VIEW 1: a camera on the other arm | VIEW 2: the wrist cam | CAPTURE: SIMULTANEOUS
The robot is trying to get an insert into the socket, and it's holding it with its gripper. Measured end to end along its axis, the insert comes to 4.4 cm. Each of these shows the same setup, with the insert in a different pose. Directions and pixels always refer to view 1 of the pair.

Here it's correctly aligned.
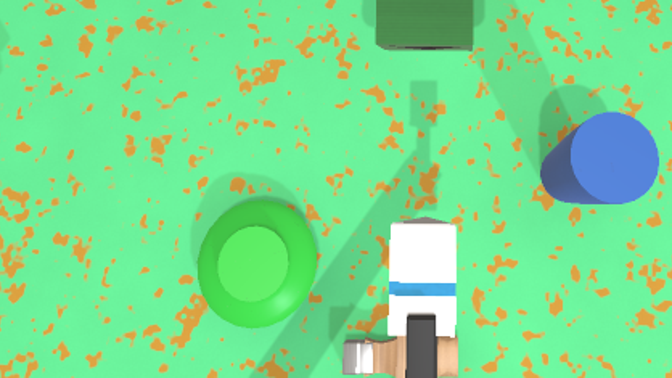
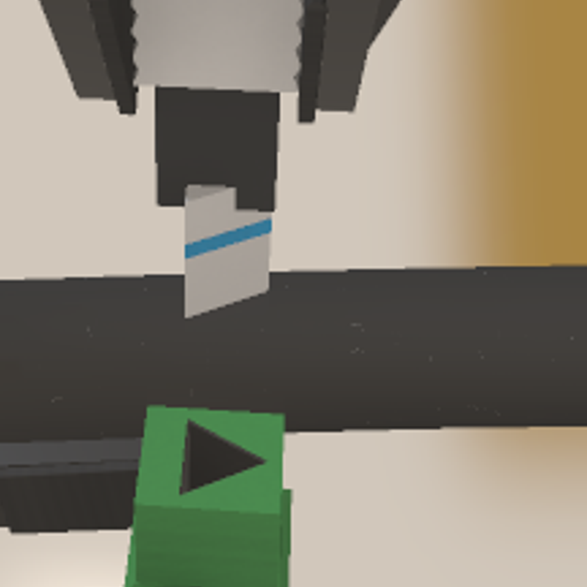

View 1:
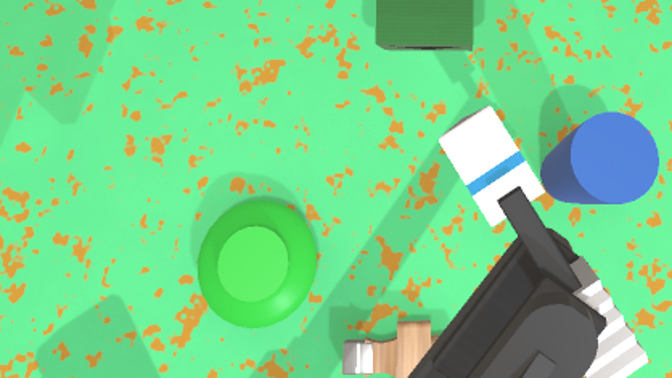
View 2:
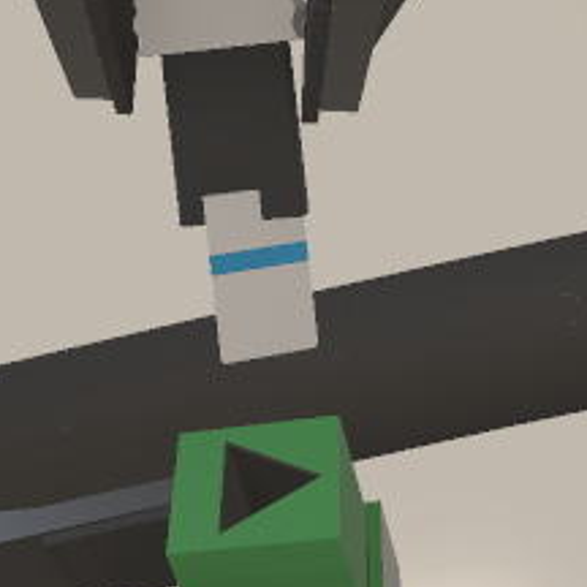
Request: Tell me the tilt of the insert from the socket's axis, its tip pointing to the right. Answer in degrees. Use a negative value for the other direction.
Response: -33
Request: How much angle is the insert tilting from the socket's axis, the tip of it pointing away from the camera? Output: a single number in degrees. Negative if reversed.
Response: -3
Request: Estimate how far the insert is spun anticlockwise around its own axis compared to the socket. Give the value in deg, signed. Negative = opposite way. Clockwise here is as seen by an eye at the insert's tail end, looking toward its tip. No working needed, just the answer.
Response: -1
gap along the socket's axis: 11.6 mm

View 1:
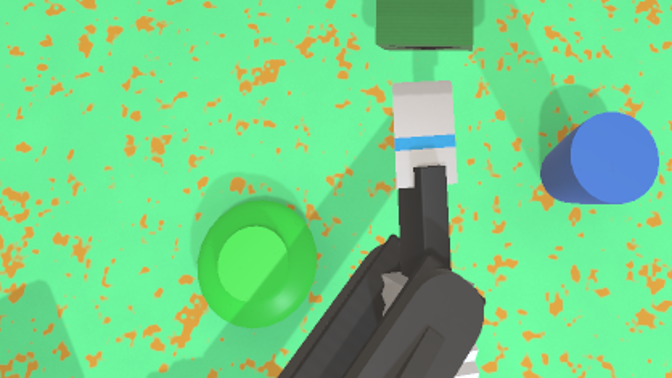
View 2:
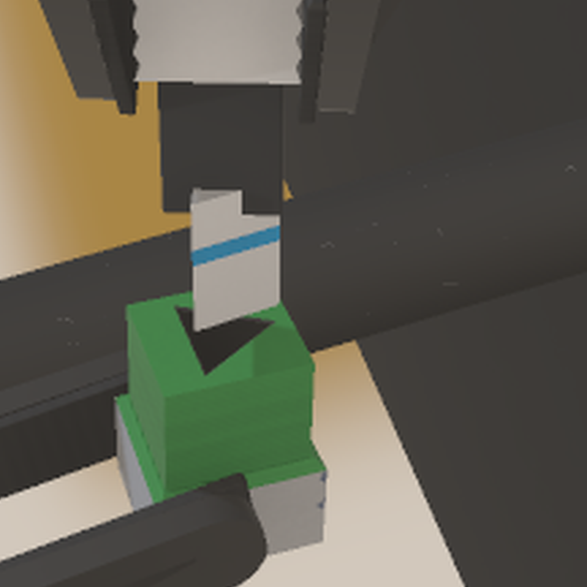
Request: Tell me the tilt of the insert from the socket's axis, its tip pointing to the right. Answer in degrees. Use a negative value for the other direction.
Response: -4
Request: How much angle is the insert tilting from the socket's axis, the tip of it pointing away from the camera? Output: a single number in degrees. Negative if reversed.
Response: 0
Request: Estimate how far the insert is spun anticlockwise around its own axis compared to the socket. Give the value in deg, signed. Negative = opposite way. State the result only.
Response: -22
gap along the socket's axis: 5.6 mm
